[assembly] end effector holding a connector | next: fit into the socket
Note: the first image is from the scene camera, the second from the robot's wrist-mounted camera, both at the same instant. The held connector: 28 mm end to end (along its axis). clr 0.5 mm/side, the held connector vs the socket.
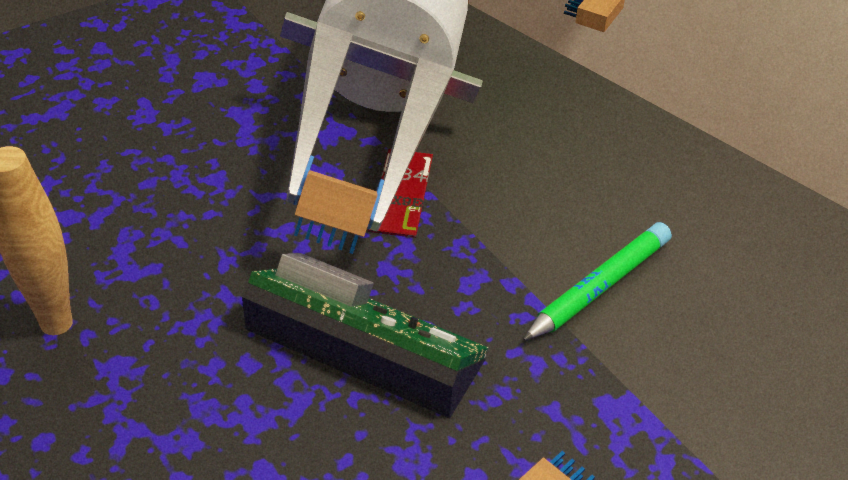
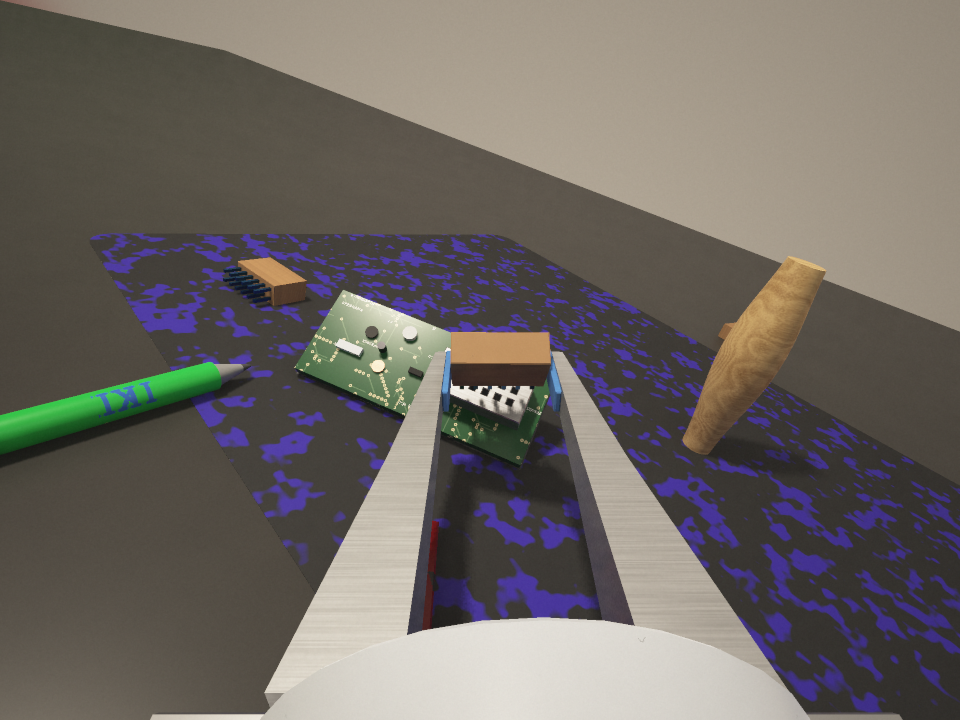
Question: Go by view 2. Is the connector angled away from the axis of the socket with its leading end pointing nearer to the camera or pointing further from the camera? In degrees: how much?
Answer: 1 degree nearer
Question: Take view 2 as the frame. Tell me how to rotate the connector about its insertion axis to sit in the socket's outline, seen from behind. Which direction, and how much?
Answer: Clockwise, 24 degrees
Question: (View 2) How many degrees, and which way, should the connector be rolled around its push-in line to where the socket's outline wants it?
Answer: 24° clockwise.
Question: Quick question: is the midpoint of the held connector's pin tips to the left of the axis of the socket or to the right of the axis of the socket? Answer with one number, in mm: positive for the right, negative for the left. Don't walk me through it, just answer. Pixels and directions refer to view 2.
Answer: +5.5
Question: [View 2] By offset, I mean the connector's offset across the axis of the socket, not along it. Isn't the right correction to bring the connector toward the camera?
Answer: No
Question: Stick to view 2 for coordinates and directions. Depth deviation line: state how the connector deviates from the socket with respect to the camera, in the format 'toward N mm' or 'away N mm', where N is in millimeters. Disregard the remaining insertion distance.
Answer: toward 2.1 mm
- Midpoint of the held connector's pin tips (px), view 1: (323,243)
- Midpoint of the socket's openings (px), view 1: (328,268)
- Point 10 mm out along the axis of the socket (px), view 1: (335,246)
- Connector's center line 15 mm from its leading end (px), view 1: (333,211)
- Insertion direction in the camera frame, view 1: [-0.32, 0.94, 0.13]
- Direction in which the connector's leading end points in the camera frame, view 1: [-0.31, 0.94, 0.14]
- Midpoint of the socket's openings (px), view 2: (481,383)
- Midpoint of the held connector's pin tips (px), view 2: (496,381)
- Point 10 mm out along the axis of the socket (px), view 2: (482,374)
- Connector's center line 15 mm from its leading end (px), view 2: (498,364)
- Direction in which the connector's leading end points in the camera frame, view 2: [-0.01, 0.40, 0.92]
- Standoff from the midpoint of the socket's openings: 9.5 mm
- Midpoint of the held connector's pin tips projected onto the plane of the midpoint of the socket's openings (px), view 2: (495,389)
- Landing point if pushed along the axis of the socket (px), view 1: (317,263)
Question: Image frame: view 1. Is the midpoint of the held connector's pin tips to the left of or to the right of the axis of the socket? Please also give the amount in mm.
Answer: 5.4 mm left
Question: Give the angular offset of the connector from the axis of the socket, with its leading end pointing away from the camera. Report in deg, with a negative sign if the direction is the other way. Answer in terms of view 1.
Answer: +1
